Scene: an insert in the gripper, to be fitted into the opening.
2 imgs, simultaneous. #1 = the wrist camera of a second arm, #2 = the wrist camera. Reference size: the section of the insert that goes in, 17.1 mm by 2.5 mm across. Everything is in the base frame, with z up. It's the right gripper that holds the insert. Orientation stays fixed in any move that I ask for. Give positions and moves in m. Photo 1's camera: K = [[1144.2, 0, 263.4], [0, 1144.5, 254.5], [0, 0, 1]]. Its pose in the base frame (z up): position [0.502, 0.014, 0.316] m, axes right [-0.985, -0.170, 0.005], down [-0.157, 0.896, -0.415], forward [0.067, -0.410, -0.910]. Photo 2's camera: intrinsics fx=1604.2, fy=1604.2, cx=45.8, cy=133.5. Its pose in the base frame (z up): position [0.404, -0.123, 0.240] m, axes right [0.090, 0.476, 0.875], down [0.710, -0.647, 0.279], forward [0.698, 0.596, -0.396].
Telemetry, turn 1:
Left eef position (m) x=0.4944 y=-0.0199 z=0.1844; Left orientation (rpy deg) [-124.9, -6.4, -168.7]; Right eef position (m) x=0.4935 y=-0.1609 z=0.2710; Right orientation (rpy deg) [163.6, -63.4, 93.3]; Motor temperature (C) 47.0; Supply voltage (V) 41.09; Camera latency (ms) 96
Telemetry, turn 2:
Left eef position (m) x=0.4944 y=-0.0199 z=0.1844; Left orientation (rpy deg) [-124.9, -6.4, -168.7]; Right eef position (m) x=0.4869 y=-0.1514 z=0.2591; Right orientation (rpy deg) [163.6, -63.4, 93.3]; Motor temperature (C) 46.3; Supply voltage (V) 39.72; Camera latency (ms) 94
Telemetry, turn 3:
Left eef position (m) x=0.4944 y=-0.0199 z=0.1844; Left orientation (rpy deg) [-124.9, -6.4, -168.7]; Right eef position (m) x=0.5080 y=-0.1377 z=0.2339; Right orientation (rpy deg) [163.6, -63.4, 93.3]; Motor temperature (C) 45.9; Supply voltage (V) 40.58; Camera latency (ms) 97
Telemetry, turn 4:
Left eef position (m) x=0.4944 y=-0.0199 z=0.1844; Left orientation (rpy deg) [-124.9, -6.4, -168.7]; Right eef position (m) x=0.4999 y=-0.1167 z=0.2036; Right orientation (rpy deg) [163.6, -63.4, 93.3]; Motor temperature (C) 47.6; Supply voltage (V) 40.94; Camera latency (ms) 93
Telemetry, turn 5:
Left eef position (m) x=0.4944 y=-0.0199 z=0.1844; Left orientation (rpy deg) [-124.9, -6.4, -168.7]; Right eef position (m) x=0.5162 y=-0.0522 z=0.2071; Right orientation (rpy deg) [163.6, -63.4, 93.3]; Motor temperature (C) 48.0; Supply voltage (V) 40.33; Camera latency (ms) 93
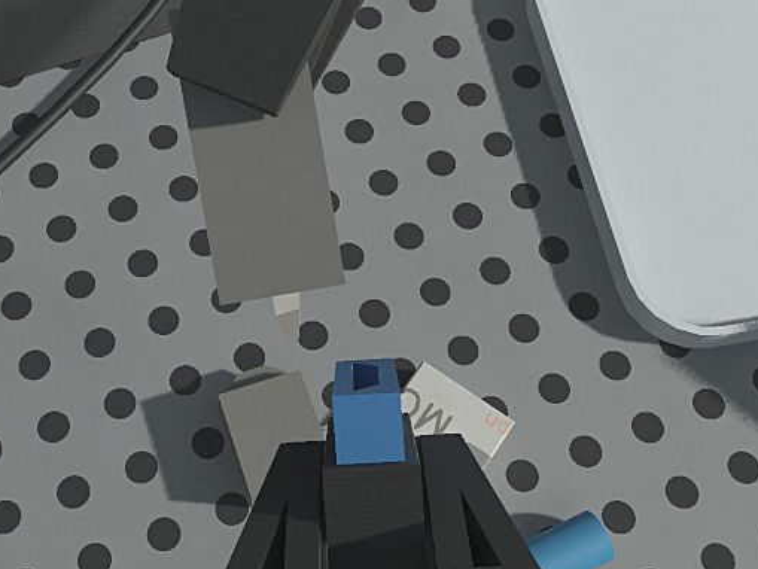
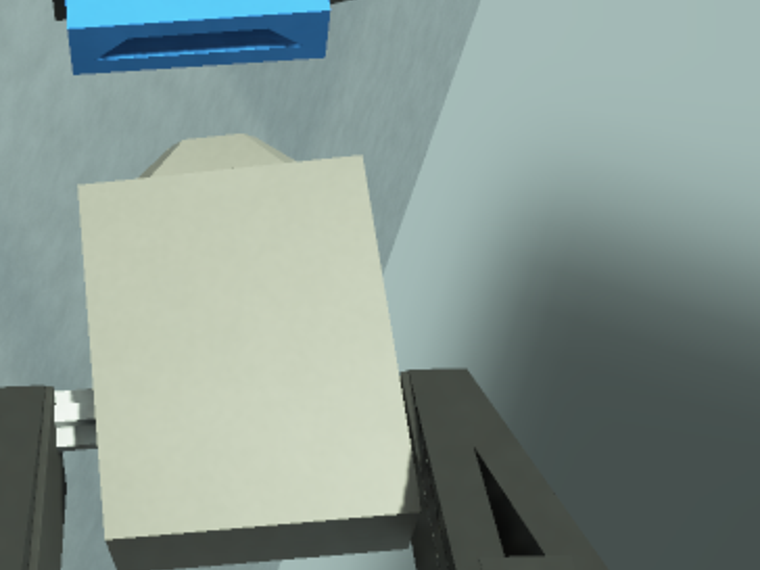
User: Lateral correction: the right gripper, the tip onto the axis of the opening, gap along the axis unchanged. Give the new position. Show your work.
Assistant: Now at x=0.5162 y=-0.0522 z=0.2071
Move by x=-0.0074 y=-0.0019 z=0.0001
x: 0.5162 - 0.0074 = 0.5088
y: -0.0522 - 0.0019 = -0.0541
z: 0.2071 + 0.0001 = 0.2072
Answer: x=0.5088 y=-0.0541 z=0.2072

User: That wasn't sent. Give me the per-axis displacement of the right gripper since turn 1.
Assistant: x=0.0227 y=0.1087 z=-0.0639
